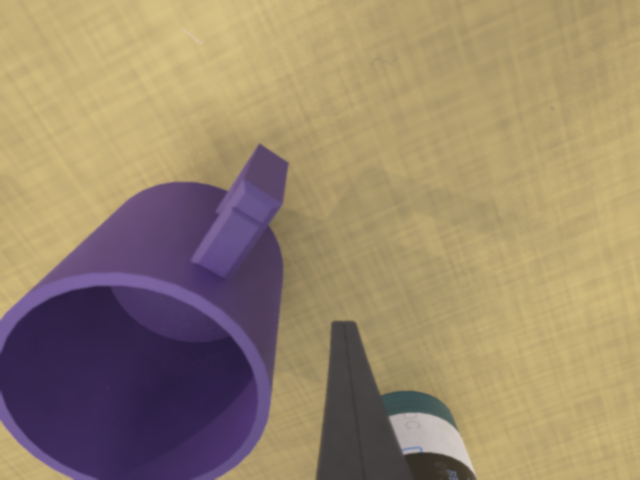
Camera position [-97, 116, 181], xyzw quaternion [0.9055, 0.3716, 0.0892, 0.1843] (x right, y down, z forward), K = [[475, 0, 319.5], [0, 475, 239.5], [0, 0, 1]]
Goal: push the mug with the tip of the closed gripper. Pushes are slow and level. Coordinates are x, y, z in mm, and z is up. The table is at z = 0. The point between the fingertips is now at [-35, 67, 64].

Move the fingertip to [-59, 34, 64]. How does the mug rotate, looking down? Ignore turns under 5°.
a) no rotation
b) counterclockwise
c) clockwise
a

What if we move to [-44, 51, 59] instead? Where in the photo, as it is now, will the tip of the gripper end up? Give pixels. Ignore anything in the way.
[283, 330]

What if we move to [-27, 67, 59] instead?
[358, 331]
